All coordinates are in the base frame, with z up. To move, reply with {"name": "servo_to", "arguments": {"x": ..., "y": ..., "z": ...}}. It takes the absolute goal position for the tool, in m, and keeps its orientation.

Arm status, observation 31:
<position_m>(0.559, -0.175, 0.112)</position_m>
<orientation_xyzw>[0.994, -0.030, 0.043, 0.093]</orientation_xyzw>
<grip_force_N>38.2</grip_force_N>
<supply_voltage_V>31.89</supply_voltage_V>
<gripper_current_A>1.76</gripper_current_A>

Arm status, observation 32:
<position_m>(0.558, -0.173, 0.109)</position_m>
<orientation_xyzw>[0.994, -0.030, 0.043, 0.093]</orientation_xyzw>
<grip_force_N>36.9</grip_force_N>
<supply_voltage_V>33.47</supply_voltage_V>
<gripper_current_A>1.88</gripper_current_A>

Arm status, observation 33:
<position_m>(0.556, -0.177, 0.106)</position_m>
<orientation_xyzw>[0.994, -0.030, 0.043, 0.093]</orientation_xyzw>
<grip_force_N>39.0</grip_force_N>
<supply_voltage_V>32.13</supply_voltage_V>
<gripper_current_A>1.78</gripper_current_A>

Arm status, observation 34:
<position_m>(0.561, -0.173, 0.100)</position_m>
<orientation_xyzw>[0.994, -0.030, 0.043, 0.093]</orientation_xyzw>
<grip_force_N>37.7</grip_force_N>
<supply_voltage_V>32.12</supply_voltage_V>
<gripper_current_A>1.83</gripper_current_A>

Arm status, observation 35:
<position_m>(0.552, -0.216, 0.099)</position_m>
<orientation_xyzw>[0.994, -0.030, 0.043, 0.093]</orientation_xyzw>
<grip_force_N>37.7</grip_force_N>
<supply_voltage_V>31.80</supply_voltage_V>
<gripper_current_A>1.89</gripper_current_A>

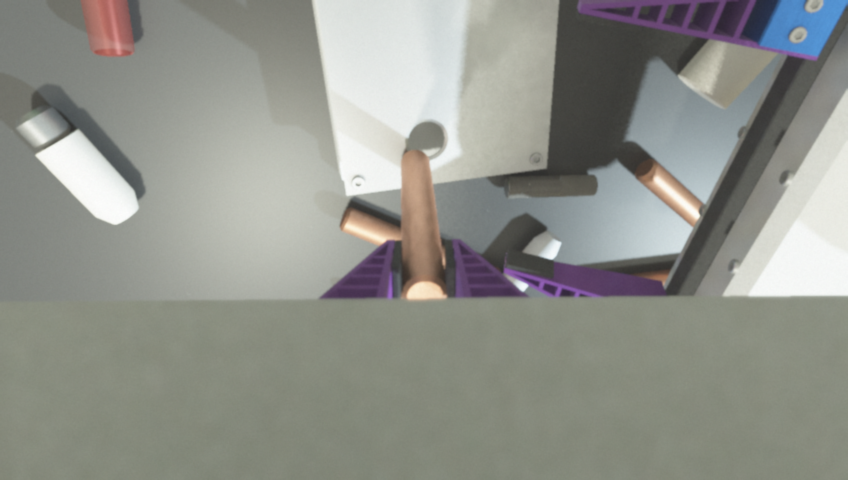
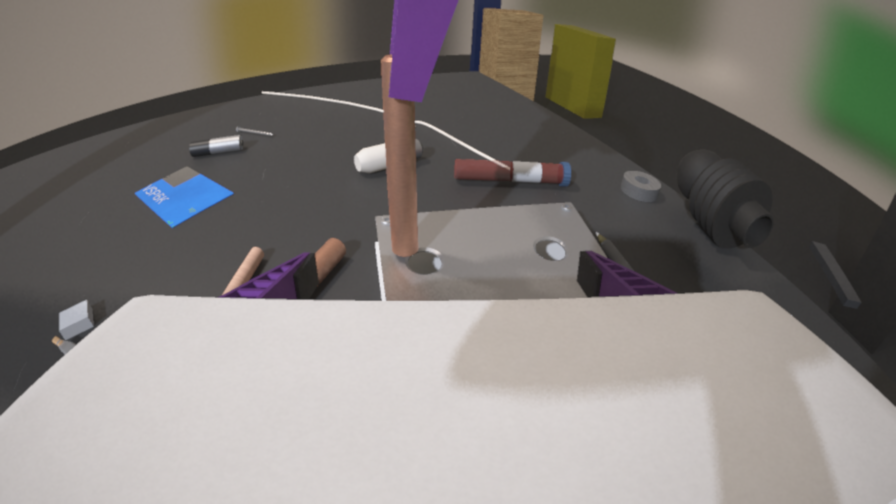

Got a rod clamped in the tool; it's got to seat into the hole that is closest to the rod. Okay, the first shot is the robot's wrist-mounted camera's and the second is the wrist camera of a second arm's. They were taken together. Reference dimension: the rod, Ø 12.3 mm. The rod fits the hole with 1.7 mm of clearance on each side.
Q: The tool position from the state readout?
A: (0.552, -0.216, 0.099)
